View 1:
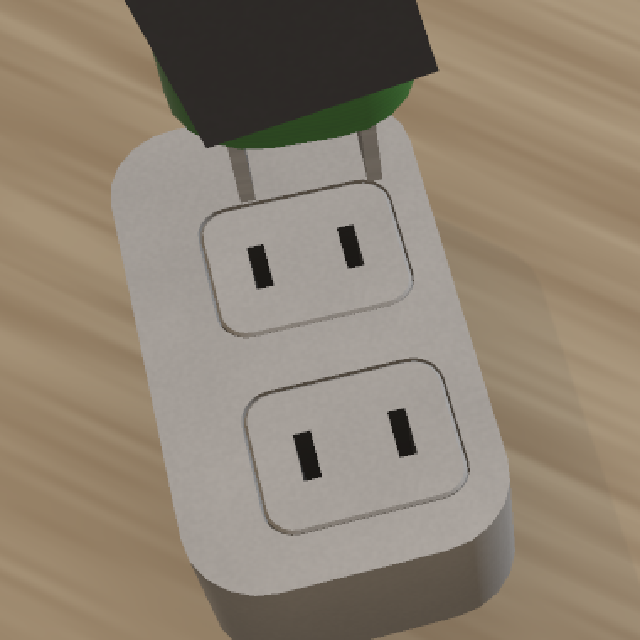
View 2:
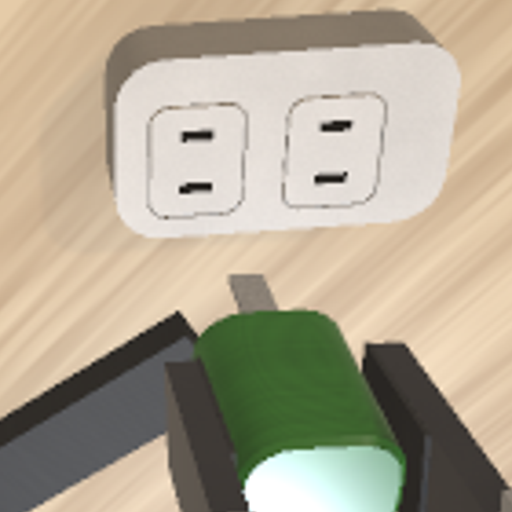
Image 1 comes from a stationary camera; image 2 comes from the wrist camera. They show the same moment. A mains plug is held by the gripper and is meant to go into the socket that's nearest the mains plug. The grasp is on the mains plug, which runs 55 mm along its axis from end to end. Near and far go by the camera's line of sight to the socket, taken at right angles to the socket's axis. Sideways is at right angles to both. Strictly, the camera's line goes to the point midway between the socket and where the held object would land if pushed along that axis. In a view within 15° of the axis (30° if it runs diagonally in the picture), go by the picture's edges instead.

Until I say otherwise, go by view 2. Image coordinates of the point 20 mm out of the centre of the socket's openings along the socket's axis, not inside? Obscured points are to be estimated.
[211, 202]
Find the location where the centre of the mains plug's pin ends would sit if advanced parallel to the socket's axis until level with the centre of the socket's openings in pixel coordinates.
[191, 169]
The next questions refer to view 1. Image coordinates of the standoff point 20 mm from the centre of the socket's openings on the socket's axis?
[336, 365]
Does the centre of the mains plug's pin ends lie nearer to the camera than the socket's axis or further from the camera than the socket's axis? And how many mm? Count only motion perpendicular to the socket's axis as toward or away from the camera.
nearer, 1.1 mm
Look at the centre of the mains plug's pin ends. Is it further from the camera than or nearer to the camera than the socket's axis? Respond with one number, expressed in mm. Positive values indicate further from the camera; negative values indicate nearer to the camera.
-1.1
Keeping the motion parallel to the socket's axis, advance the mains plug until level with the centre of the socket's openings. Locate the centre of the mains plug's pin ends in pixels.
[369, 448]
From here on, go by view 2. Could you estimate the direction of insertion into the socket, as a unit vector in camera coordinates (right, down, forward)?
[-0.04, -0.58, 0.81]
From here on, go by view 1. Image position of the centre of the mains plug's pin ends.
[307, 169]
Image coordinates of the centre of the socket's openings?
[355, 444]
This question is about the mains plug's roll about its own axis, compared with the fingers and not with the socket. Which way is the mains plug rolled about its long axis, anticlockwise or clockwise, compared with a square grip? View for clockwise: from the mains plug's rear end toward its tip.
clockwise
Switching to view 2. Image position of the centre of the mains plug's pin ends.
[241, 306]
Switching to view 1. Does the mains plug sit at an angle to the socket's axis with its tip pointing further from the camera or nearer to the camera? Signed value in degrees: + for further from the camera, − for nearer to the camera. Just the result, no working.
-2
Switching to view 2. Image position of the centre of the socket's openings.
[196, 162]
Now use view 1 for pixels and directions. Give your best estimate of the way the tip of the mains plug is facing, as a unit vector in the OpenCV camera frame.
[-0.06, 0.48, 0.88]
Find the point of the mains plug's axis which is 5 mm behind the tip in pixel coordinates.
[301, 136]
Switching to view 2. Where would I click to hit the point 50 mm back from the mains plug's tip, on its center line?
[312, 479]
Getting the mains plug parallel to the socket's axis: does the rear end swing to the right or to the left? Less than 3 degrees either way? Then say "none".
none
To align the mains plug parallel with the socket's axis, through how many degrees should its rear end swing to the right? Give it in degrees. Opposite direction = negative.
-1
